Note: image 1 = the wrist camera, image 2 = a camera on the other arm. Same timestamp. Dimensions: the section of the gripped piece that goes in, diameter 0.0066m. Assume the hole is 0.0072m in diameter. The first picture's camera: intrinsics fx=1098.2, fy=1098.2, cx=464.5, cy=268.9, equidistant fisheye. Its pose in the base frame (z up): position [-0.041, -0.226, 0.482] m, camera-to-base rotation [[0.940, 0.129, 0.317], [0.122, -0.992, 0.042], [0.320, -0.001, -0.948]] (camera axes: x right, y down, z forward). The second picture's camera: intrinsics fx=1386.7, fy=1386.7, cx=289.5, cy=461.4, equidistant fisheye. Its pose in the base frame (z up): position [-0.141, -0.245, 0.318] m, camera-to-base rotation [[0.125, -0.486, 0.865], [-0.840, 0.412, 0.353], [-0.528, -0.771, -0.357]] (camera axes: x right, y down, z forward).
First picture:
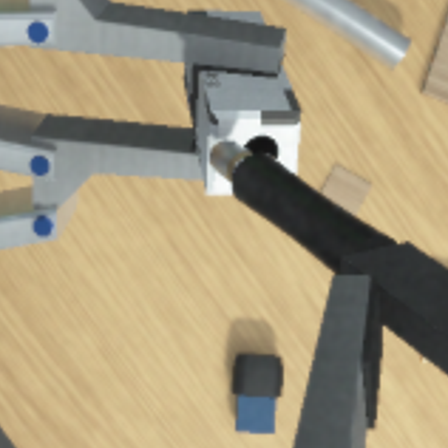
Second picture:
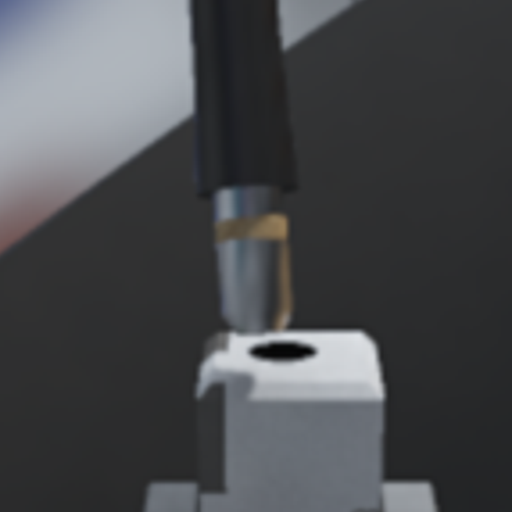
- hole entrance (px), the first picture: [260, 152]
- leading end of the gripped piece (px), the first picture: [220, 152]
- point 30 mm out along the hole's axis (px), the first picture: [286, 231]
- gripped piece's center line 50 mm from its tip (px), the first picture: [374, 265]
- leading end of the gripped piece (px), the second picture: [259, 335]
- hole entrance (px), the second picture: [282, 351]
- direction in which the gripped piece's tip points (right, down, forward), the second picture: [0.08, 1.00, 0.05]
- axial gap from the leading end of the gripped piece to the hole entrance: 4 mm
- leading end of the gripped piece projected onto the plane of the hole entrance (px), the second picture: [259, 380]
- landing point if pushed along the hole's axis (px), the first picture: [217, 142]
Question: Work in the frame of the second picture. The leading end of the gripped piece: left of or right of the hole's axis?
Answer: left
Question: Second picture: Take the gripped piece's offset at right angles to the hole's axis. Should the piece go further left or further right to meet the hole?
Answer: right
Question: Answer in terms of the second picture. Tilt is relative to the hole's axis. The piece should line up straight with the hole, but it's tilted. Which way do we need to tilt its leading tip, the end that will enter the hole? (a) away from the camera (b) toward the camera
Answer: a
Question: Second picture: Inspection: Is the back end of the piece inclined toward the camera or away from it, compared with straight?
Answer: The back end is inclined 21° away from the camera.
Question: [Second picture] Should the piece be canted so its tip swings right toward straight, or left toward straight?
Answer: Left
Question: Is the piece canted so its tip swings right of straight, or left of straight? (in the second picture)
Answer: Right
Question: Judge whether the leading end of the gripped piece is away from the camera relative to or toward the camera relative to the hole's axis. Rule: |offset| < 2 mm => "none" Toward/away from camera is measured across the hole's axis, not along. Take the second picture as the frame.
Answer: toward
